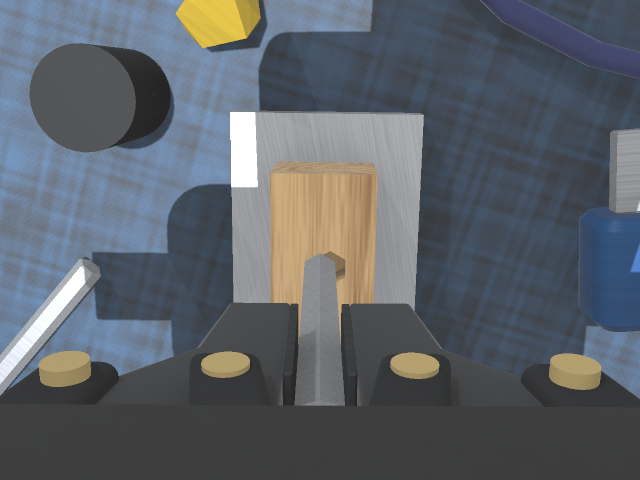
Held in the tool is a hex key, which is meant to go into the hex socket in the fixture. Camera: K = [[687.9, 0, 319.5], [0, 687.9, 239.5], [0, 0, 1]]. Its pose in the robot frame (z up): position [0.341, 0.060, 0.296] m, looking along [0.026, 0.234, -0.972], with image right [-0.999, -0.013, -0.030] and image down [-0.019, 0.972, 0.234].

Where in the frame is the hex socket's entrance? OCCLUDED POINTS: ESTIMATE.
(329, 268)

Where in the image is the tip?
(319, 269)

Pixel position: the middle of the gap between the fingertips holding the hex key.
(319, 351)

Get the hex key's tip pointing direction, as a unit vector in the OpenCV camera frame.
[0.00, -0.27, 0.96]

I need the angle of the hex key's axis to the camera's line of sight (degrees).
17.9

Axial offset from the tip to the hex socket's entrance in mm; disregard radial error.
11 mm

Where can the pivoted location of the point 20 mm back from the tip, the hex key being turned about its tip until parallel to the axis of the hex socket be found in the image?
(315, 304)

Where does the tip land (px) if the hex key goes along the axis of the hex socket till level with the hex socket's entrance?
(321, 254)

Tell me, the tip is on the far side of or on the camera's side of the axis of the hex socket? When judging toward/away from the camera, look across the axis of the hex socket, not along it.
Camera's side

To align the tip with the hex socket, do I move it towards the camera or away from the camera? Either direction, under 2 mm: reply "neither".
Away

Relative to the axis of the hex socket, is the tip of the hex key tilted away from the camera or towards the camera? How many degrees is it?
1.8 degrees towards

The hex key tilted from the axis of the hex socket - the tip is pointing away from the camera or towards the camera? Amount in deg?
1.8 degrees towards

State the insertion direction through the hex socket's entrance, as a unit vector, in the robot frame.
[0.00, 0.00, -1.00]

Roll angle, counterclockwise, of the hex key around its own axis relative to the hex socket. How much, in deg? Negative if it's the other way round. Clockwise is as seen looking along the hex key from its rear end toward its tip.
0.3

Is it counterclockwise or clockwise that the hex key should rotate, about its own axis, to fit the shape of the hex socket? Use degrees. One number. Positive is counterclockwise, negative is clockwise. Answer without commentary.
-0.3

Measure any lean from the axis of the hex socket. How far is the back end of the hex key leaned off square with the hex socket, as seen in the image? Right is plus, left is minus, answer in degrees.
1.9°

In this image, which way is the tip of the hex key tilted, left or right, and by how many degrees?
Left, 1.9 degrees

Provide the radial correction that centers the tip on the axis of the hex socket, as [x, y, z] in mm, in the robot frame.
[-1.8, 2.8, 0.0]

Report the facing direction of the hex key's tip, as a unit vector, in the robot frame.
[0.03, -0.03, -1.00]
